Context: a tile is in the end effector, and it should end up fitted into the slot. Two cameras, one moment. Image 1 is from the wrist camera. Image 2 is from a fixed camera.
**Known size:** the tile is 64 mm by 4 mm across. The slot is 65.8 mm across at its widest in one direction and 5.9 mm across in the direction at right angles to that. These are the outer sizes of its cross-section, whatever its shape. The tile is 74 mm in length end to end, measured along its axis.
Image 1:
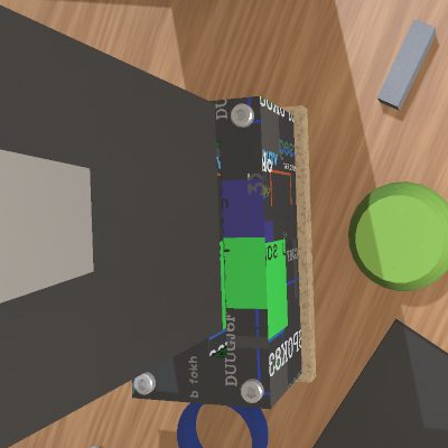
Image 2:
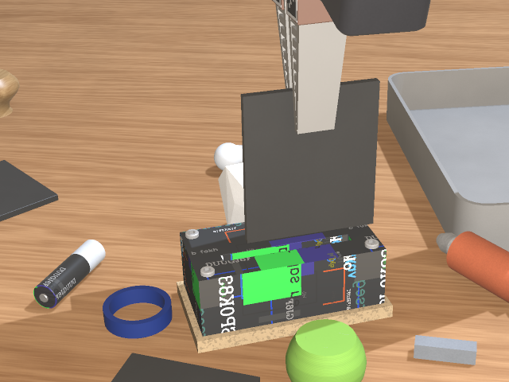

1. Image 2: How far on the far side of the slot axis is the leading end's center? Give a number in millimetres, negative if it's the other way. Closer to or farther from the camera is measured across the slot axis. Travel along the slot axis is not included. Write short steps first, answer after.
Image 2: leading end at x=309, y=231, slot at x=287, y=247
Image 1: leading end at x=212, y=217, slot at x=214, y=250
Let g be the gap along the axis, d the offset away from image 2's camera, and s the offset to the right in image 2
s ≈ 11.3 mm
In image 2 it looks 7.4 mm out along the axis: 0.86 g + 0.51 d - 0.01 s = 7.4
In image 1 it looks -1.2 mm out along the axis: 0.47 g + 0.79 d - 0.4 s = -1.2
Solving: g = 9.6 mm, d = -1.5 mm
So: -1.5

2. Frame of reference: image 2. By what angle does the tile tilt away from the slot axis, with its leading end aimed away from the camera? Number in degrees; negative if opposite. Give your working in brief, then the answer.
If it were straight, the tile would be seen about 60° from end-on
It's seen about 60° from end-on
Its rear end leans 60 - 60 = 0°
So: 0

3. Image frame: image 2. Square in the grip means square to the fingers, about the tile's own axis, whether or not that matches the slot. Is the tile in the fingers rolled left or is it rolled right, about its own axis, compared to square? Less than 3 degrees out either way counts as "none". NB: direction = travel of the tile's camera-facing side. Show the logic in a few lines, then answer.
Across its leading end, its midline runs from x=246, y=241 to x=371, y=221
Square in the fingers, that would run from x=245, y=241 to x=372, y=222
So it's rolled about 1° right
So: none

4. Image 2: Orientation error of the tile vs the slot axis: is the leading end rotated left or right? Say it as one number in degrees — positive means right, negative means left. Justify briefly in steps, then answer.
Leading end at x=309, y=231
30 mm back along its center line: x=310, y=176
If it were straight, that would be at x=309, y=176
The difference has a component of 0.7 px right
At about 2.13 px/mm, that's 0.7 / 2.13 = 0.3 mm
Its rear end leans asin(0.3 / 30) = 1° that way, so its leading end points left
So: -1

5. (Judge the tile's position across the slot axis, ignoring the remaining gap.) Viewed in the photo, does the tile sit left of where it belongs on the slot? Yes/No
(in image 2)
No
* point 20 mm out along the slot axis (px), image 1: x=178, y=257
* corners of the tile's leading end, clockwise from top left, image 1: x=201, y=104, x=214, y=103, x=223, y=329, x=210, y=329
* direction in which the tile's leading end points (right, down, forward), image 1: [0.24, -0.02, 0.97]
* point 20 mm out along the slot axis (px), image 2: x=286, y=211
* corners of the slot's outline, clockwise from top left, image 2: x=220, y=255, x=348, y=234, x=352, y=239, x=223, y=261
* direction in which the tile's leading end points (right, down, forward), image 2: [0.02, 0.88, 0.47]
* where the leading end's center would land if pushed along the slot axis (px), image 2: x=310, y=249
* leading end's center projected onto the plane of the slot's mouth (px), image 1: x=228, y=216
